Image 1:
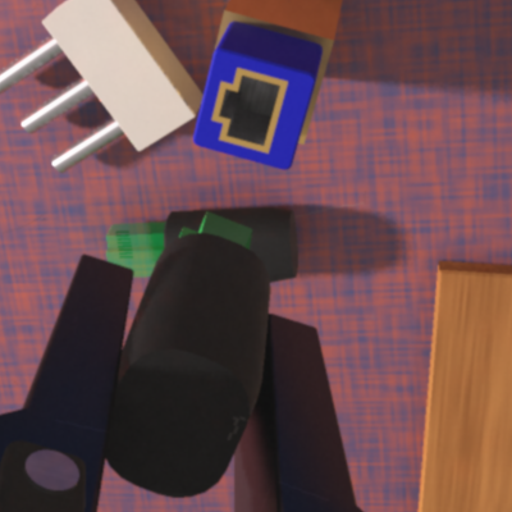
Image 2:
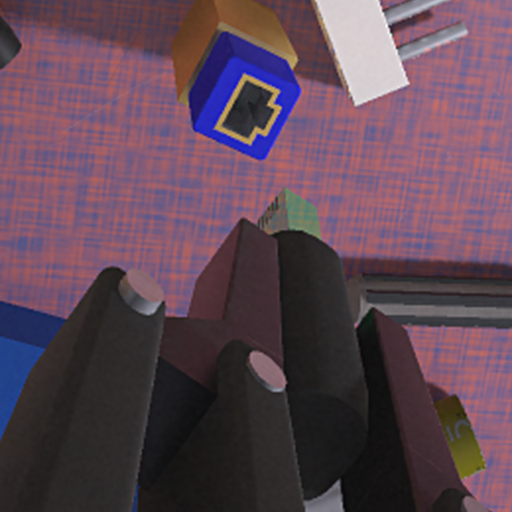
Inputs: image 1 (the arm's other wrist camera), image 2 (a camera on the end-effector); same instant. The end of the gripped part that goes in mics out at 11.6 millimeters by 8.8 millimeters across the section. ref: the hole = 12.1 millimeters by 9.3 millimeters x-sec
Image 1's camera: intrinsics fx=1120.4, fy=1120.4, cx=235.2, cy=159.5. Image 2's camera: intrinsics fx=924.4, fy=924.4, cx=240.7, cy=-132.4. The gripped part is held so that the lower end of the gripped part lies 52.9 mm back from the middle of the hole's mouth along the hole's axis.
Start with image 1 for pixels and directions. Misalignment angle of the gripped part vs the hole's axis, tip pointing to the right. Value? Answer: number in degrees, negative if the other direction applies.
-1.9

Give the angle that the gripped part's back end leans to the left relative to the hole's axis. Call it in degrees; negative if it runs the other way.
-1.9

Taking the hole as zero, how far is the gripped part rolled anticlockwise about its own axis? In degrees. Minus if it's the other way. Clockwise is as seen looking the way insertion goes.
-7.2

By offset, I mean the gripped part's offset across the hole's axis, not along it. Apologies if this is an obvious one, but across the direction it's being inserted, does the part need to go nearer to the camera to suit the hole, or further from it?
nearer

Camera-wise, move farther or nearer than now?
Nearer

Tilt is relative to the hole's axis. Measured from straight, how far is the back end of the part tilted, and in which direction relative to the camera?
7.2°, toward the camera
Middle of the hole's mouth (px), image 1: [253, 111]
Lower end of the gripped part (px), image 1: [214, 256]
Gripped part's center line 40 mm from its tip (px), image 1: [180, 398]
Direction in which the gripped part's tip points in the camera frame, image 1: [0.07, -0.28, 0.96]
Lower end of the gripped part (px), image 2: [279, 221]
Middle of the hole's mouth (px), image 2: [247, 109]
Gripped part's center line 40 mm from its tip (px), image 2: [298, 411]
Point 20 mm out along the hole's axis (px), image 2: [259, 148]
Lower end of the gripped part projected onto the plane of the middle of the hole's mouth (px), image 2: [243, 100]
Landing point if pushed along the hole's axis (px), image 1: [260, 120]

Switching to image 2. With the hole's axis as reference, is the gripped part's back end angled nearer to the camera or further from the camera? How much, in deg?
Further, 3.4°

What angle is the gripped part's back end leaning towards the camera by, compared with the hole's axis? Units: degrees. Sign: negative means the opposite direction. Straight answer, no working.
-3.4

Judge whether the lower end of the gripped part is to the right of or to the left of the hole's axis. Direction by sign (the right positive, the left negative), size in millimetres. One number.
-0.3
